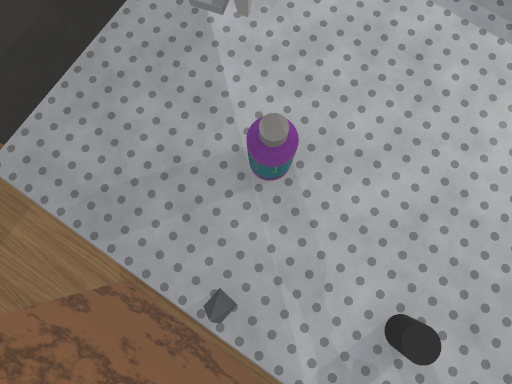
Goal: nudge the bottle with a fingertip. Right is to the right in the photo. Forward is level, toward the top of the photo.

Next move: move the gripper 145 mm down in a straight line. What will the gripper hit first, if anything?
The table
